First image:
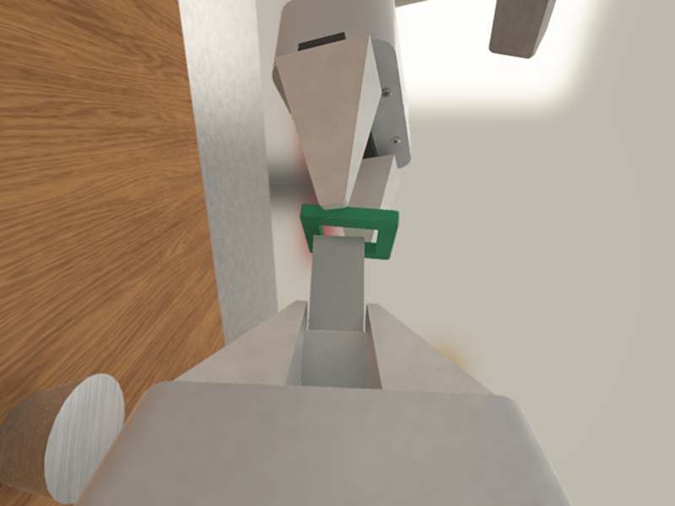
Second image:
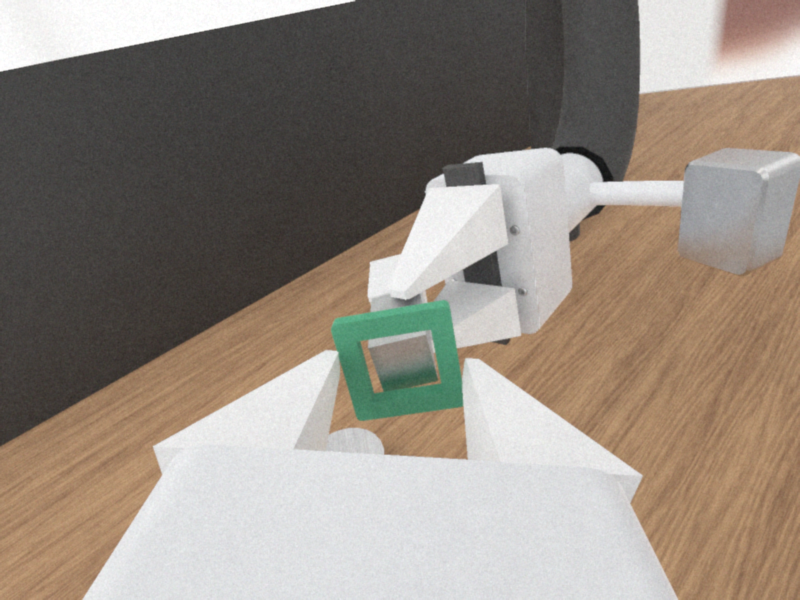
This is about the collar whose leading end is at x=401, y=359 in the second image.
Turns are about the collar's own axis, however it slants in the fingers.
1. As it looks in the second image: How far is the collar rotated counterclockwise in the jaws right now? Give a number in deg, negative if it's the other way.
14

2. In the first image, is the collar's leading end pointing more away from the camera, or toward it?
Toward
